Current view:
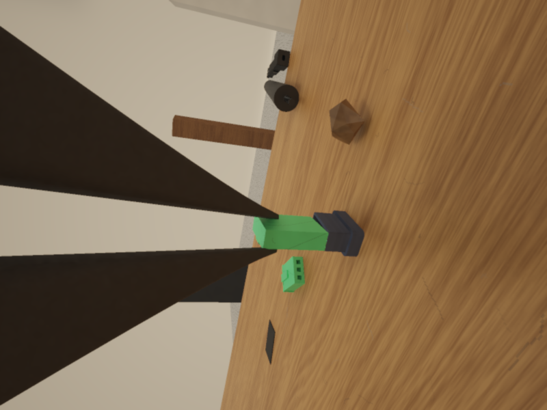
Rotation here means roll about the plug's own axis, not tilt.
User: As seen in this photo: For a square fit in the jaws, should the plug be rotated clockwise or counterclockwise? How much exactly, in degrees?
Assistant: Counterclockwise, 22°

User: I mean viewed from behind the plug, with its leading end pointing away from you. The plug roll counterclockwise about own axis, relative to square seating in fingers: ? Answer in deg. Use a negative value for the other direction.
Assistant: -22

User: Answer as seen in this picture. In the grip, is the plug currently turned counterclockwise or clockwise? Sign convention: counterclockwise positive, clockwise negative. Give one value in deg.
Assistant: -22
